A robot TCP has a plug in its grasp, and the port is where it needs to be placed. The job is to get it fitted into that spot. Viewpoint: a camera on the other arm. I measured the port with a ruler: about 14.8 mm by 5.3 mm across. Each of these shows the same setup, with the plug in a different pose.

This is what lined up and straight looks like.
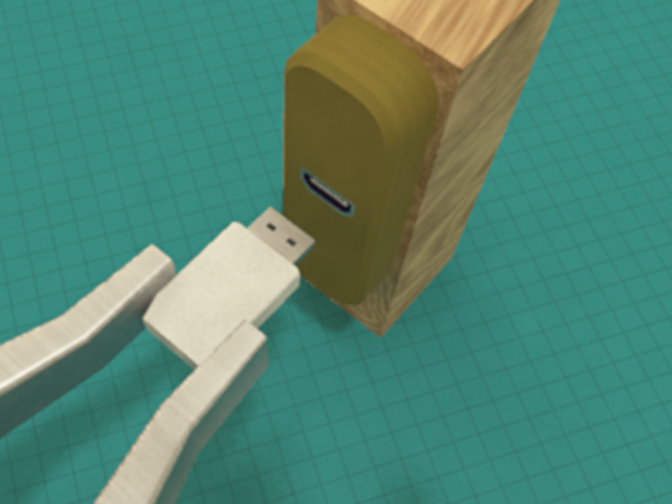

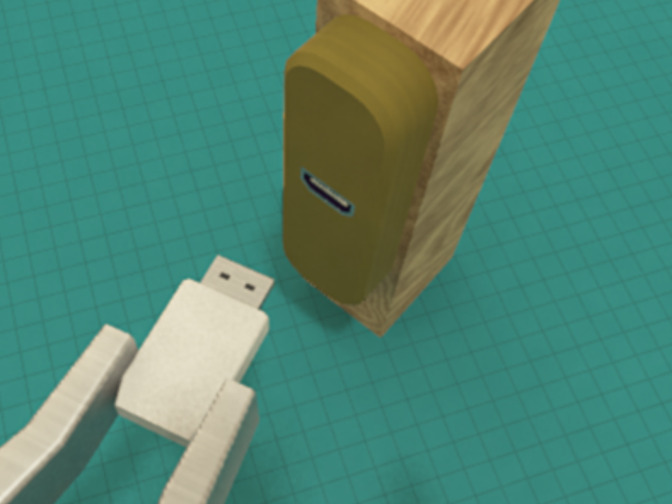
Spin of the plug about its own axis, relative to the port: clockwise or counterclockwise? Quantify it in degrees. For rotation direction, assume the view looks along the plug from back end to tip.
0.4 degrees counterclockwise
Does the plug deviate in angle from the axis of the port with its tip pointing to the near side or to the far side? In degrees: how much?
8.0 degrees to the far side
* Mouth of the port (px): (326, 194)
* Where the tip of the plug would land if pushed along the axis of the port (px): (332, 187)
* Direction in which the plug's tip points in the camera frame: [0.42, -0.79, 0.44]

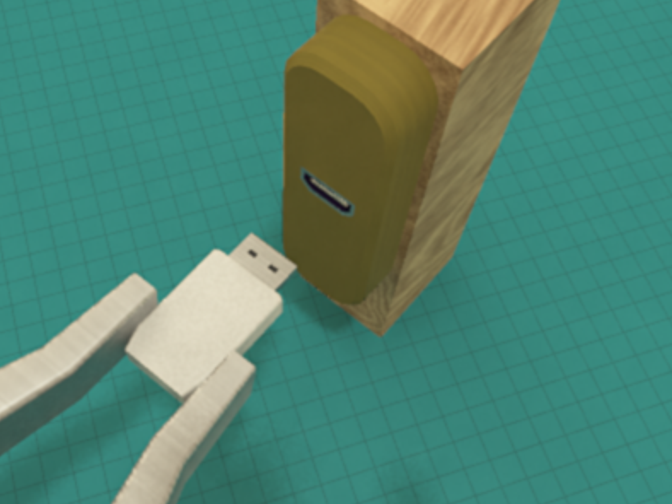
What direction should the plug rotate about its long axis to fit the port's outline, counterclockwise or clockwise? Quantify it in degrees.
0.2 degrees clockwise
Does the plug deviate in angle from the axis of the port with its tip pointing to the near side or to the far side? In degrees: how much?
0.8 degrees to the far side
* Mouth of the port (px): (326, 194)
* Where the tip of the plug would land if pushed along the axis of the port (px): (328, 200)
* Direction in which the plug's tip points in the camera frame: [0.63, -0.69, 0.36]
